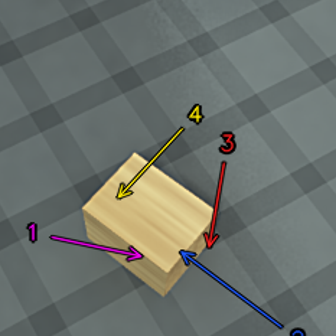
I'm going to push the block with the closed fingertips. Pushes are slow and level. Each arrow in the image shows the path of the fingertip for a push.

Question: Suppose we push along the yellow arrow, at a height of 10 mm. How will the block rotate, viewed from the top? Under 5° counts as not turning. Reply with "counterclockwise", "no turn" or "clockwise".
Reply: counterclockwise
